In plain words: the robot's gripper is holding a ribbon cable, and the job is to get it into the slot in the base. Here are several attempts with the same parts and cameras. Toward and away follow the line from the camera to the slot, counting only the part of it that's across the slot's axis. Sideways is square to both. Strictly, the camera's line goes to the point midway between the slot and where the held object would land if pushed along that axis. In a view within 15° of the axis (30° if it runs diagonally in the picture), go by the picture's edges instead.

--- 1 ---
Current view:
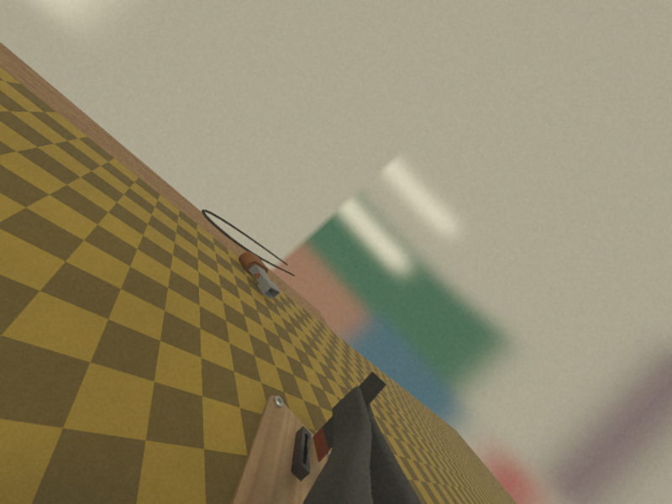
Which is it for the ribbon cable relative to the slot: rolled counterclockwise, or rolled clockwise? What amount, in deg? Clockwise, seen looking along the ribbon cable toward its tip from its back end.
0.0°
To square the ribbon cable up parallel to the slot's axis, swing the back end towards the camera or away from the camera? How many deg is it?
10.5° towards
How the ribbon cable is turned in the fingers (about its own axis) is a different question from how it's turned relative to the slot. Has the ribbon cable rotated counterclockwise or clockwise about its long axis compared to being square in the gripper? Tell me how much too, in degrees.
0.1° counterclockwise
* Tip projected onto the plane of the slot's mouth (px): (306, 459)
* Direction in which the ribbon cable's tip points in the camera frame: [-0.72, 0.64, -0.25]

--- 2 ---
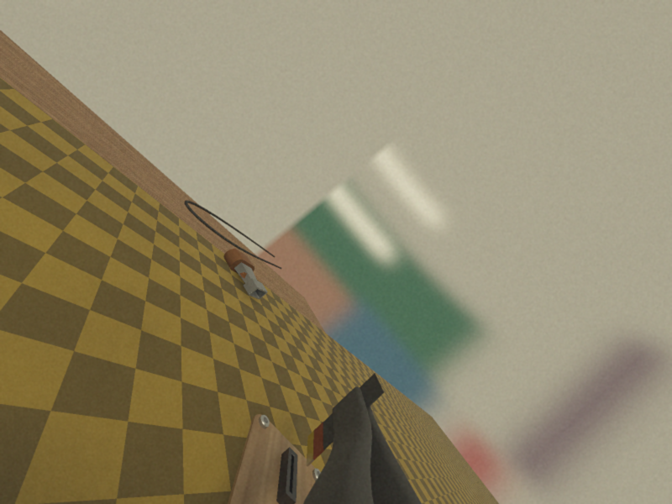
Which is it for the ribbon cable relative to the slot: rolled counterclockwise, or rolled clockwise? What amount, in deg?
4.3° clockwise
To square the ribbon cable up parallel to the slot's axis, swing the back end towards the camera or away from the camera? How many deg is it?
1.2° away
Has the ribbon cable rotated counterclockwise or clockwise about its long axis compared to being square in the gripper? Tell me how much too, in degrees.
0.0°
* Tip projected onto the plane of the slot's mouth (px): (290, 465)
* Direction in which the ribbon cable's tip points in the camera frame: [-0.74, 0.67, -0.05]
